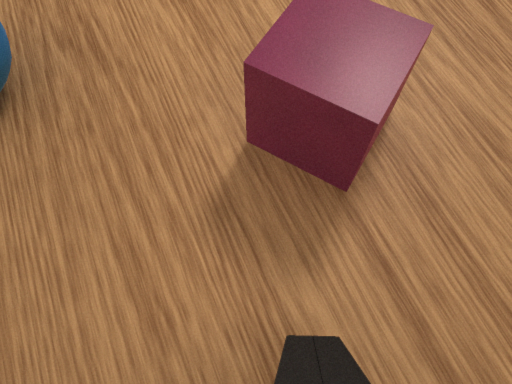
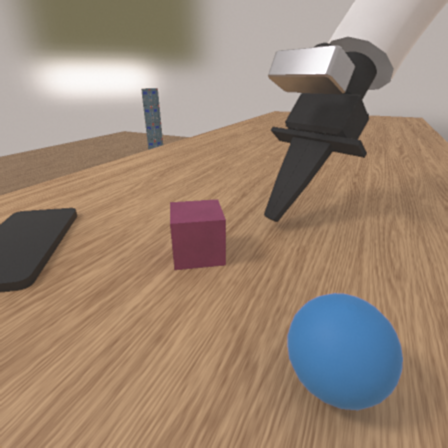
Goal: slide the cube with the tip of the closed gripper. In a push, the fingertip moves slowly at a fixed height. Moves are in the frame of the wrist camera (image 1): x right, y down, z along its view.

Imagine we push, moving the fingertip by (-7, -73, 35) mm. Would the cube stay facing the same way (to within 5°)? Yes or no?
No

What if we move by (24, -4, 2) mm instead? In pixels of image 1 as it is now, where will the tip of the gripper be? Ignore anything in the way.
(388, 331)

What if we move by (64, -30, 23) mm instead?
(480, 237)

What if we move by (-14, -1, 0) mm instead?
(265, 340)
